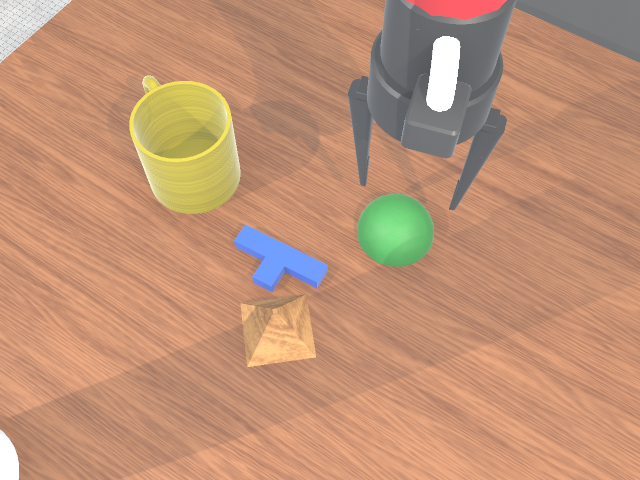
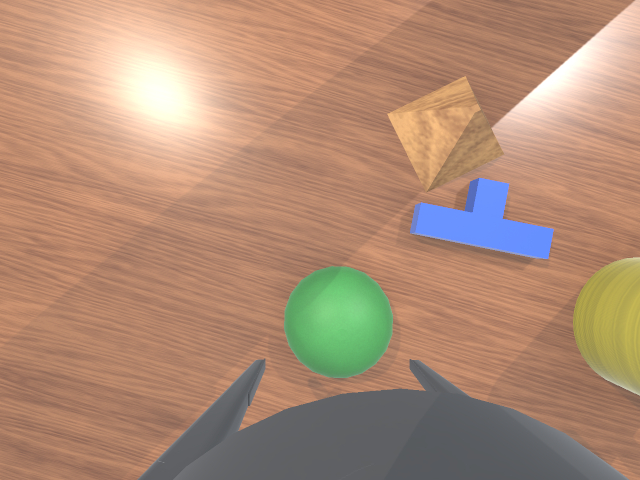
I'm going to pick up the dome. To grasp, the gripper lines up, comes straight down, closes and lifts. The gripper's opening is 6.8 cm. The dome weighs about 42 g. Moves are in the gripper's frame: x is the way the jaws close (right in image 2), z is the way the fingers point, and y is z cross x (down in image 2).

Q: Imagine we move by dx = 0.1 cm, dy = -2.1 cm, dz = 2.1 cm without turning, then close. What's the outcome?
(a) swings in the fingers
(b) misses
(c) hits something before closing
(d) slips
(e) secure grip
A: d
